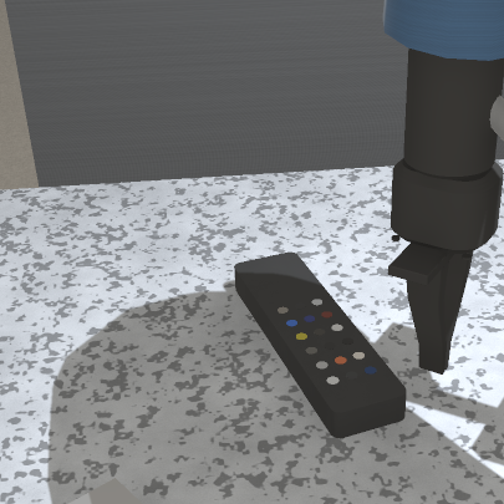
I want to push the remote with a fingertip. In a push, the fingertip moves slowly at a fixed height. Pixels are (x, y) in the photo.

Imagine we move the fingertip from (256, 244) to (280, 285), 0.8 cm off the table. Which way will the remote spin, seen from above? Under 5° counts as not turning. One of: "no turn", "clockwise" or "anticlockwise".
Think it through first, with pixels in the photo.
In the photo, it goes mostly down.
The center of mass is at (312, 334).
The push's line passes through the center of mass.
Pushing down, through the center of mass, slides it with almost no turn.
Answer: no turn
